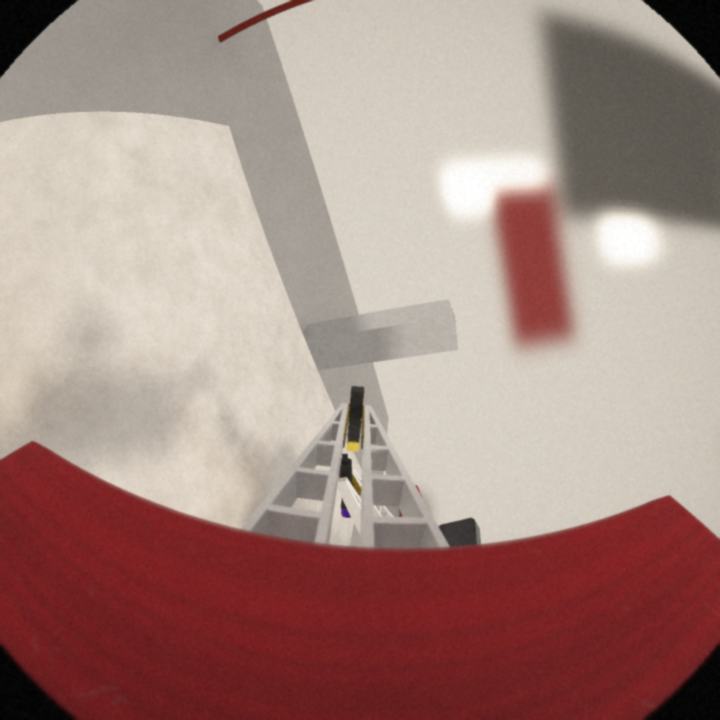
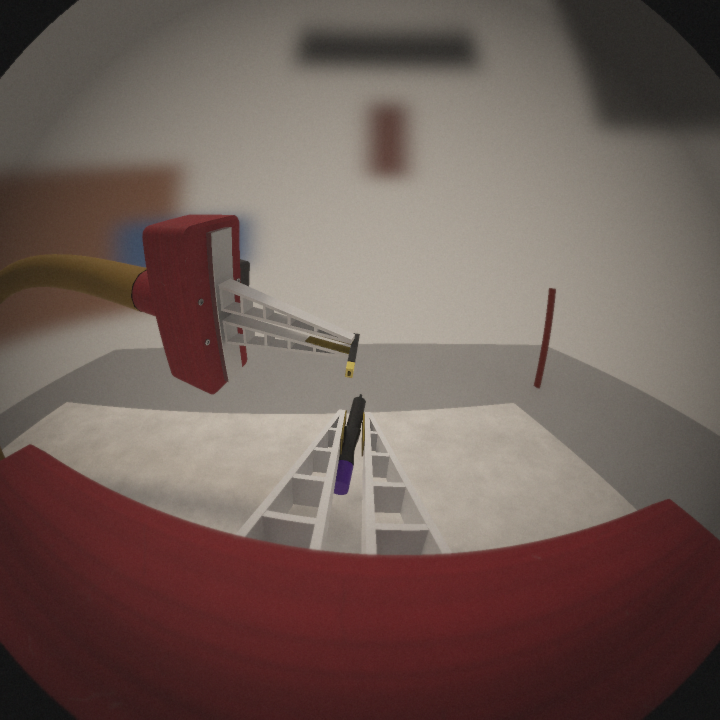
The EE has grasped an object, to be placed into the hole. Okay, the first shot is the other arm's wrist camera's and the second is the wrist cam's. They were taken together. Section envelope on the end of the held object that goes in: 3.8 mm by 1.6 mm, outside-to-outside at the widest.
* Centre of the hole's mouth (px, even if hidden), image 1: [352, 449]
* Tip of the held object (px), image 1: [344, 454]
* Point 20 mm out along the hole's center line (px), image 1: [350, 472]
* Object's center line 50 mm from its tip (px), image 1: [347, 505]
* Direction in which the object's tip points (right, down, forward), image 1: [-0.01, -0.93, -0.36]
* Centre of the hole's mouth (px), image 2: [349, 373]
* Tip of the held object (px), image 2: [360, 396]
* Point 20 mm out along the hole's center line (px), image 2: [344, 397]
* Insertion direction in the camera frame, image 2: [0.09, -0.58, 0.81]
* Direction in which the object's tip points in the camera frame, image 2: [0.14, -0.49, 0.86]
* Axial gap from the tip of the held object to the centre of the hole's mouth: 12.7 mm
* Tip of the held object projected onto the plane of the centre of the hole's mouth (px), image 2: [362, 381]
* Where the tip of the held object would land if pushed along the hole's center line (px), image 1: [345, 439]
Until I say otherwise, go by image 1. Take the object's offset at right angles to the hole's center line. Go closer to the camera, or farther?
Closer.
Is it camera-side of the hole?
No.
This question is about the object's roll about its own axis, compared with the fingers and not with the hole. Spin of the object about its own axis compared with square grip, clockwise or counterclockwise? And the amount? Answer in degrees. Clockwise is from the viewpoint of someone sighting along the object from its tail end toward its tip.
Hard to tell from this view: probably between 13 degrees clockwise and 23 degrees counterclockwise. I'd look again from closer, or from another side.
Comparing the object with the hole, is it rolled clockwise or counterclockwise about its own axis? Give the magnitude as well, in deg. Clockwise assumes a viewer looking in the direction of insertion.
Can't tell exactly from this view: probably between 15 degrees clockwise and 20 degrees counterclockwise. A closer look or another angle would help.
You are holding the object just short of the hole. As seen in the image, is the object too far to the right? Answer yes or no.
No
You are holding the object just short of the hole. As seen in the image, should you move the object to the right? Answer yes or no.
Yes
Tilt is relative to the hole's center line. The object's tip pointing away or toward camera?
away
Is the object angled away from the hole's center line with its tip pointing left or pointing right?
Left
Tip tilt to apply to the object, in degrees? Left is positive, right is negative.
-5°
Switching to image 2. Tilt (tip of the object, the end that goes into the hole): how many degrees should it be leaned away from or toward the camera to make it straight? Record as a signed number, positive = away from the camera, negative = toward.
-5°
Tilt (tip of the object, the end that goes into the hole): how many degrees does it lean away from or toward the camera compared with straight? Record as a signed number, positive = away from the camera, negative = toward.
5°
